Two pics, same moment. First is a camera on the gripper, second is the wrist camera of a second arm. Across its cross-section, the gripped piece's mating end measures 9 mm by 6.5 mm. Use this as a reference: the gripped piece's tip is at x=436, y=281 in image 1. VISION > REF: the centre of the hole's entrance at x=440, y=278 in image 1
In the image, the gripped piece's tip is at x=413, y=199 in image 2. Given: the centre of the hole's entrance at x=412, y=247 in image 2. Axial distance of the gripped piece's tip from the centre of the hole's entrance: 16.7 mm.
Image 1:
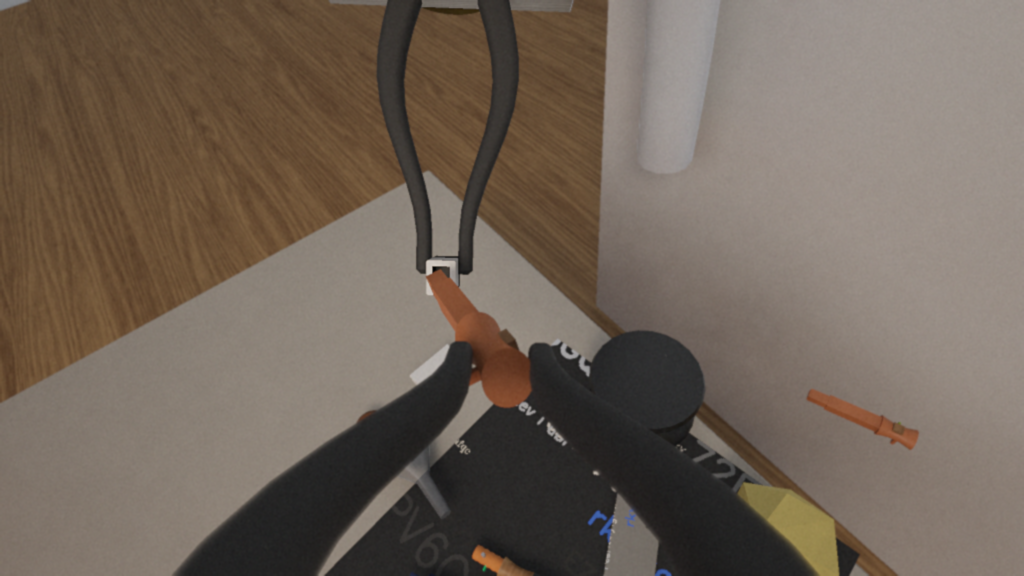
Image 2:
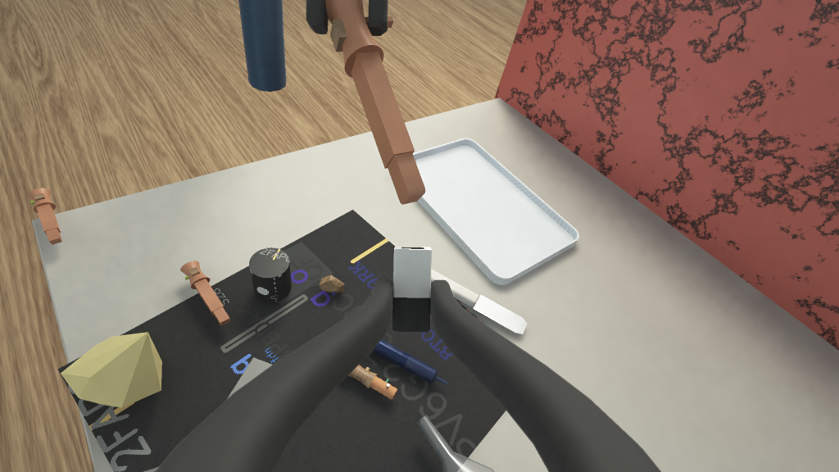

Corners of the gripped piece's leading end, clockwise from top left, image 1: x=426, y=276, x=439, y=270, x=446, y=287, x=433, y=293
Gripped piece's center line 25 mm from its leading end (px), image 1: x=453, y=304
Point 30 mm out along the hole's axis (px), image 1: x=431, y=287
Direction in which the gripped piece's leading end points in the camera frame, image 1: [-0.37, -0.33, 0.87]
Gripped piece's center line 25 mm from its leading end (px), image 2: x=390, y=133
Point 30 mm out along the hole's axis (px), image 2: x=414, y=160
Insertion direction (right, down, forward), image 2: [-0.02, 1.00, 0.03]
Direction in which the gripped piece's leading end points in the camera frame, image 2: [0.33, 0.93, -0.16]
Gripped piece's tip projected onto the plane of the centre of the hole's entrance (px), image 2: x=412, y=248
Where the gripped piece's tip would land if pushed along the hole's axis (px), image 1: x=441, y=276

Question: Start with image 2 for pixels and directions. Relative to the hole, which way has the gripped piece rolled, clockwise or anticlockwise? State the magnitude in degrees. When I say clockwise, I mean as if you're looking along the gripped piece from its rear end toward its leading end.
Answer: 22 degrees anticlockwise

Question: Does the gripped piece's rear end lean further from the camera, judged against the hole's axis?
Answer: Yes

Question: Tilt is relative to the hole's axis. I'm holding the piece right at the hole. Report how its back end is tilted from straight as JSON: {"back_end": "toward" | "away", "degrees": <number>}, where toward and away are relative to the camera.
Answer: {"back_end": "away", "degrees": 12}

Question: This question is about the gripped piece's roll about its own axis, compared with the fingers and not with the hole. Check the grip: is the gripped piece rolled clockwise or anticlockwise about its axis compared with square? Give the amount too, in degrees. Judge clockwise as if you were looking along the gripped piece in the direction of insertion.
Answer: 20 degrees anticlockwise

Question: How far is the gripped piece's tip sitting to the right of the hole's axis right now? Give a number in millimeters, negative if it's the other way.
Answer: -0.1

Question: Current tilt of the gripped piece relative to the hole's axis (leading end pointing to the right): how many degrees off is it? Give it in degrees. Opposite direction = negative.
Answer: 21

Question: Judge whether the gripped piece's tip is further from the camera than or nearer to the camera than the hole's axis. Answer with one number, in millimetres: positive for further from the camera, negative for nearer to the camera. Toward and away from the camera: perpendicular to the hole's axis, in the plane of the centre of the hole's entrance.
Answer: -0.6

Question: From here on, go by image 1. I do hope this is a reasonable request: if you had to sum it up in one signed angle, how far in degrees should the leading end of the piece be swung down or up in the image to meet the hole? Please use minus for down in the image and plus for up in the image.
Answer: -12°
